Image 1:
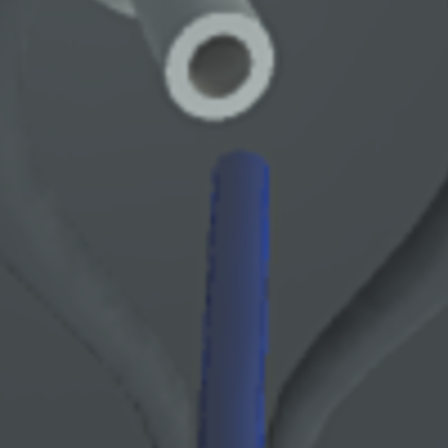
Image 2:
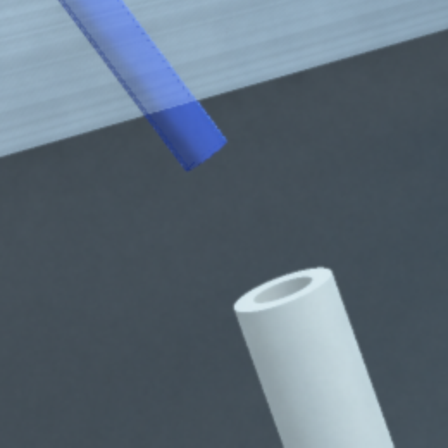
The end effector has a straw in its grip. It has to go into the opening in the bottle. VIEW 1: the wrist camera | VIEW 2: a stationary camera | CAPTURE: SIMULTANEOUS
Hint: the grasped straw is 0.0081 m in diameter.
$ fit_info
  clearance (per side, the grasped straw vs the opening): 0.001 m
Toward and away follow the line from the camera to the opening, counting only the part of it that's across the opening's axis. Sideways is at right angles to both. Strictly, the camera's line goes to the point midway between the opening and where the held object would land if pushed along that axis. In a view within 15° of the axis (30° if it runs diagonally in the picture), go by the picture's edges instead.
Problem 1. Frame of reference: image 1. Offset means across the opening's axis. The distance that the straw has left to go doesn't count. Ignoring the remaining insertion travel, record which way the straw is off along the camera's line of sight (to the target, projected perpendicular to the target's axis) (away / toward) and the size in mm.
Away, 1.5 mm
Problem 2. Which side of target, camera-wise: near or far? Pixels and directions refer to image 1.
Far.
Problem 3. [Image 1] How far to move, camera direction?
1.5 mm toward the camera.
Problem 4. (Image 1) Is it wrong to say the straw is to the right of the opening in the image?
Yes
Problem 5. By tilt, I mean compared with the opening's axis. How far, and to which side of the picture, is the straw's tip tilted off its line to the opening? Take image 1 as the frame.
17° to the right
